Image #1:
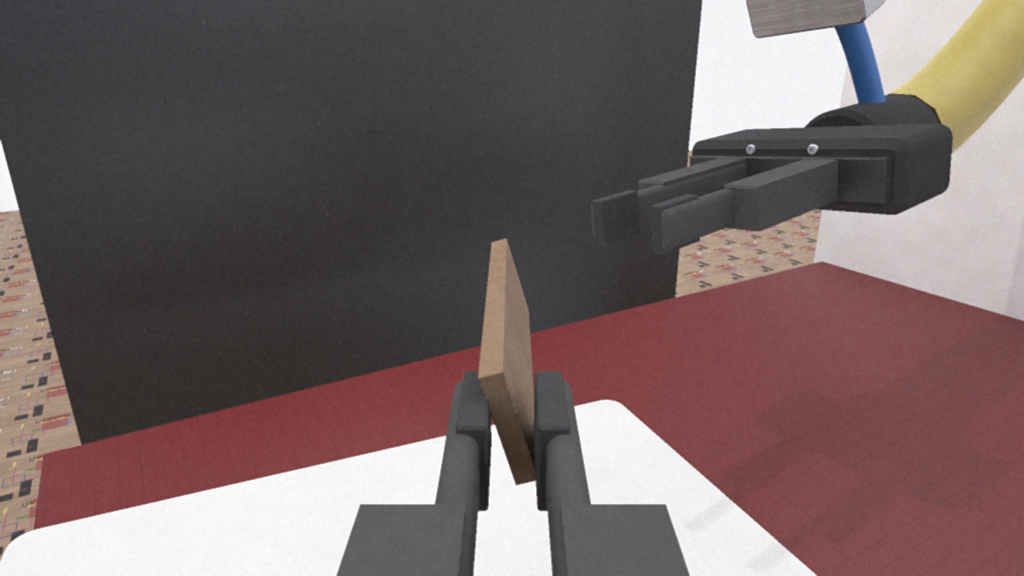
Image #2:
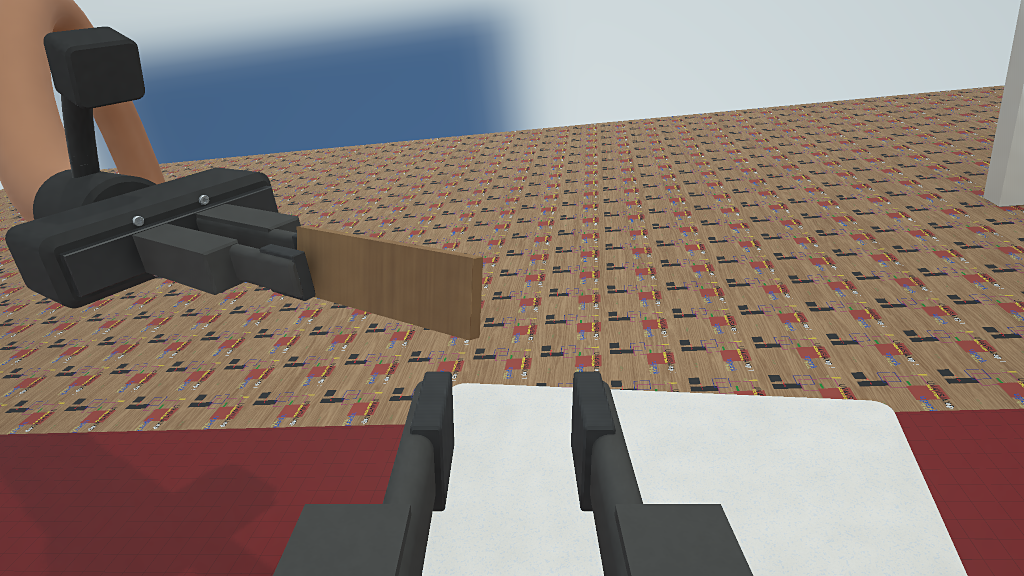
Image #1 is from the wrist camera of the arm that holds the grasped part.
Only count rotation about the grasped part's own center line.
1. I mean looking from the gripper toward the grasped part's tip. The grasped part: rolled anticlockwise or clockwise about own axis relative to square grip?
anticlockwise
